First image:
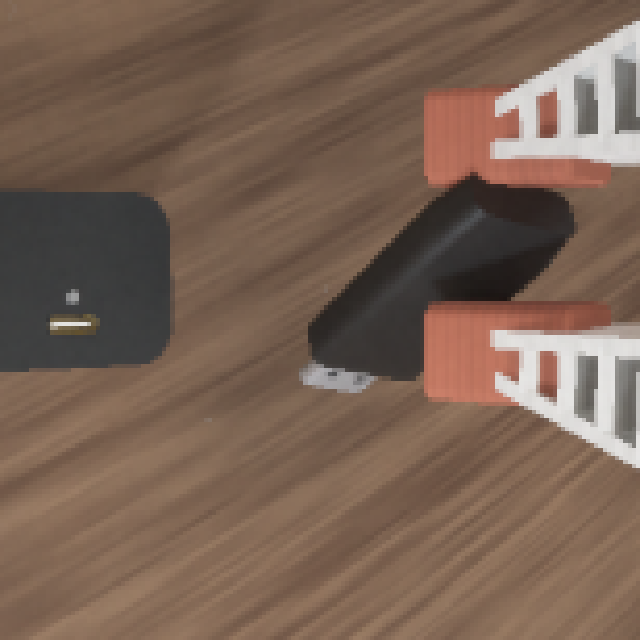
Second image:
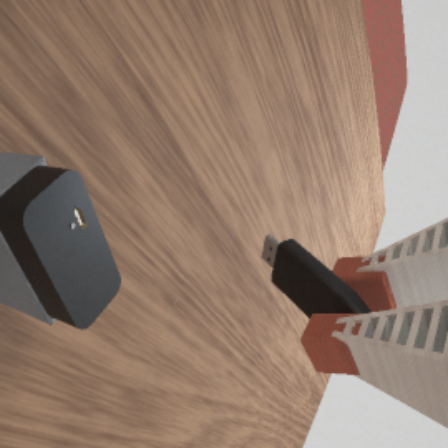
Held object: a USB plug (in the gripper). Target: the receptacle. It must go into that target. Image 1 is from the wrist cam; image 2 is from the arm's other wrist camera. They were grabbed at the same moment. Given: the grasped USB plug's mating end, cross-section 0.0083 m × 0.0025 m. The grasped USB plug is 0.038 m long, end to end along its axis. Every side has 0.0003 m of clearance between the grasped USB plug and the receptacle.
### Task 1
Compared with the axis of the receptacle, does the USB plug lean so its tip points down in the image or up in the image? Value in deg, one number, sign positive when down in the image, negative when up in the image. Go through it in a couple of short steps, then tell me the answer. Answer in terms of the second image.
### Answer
Tip at (266,246)
20 mm back along its center line: (313,288)
If it were straight, that would be at (334,264)
The difference has a component of 29.0 px down in the image
At about 3.89 px/mm, that's 29.0 / 3.89 = 7.5 mm
Its rear end leans asin(7.5 / 20) = 22° that way, so its tip points up in the image
Final answer: -22
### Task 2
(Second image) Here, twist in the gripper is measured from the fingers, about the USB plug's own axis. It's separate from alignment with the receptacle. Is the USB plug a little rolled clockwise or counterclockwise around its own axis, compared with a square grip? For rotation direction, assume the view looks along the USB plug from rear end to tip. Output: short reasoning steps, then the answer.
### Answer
Across its tip, its midline runs from (263,258) to (268,234)
Square in the fingers, that would run from (266,257) to (265,235)
So it's rolled about 13° clockwise
Final answer: Clockwise
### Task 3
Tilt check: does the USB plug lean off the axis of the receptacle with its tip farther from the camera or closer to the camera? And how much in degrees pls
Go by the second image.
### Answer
Farther, 19°
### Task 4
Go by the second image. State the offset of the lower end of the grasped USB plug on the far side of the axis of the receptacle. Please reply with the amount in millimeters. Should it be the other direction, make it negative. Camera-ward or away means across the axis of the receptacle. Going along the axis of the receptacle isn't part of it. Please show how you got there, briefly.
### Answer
The second image: tip at (266,246), receptacle at (80,217)
The first image: tip at (330,380), receptacle at (73,324)
Let g be the gap along the axis, d the offset away from the second image's camera, and s the offset downward in the second image
s ≈ -4.6 mm
In the second image it looks 50.4 mm out along the axis: 0.73 g + 0.68 d + 0.01 s = 50.4
In the first image it looks 29.6 mm out along the axis: 0.42 g - 0.6 d - 0.68 s = 29.6
Solving: g = 66.7 mm, d = 2.6 mm
Final answer: 2.6
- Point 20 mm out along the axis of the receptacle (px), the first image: (131,327)
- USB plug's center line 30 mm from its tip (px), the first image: (479,245)
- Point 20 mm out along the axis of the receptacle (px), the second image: (125,228)
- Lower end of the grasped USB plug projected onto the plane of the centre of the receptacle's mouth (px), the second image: (88,205)
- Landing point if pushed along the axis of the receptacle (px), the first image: (81,356)
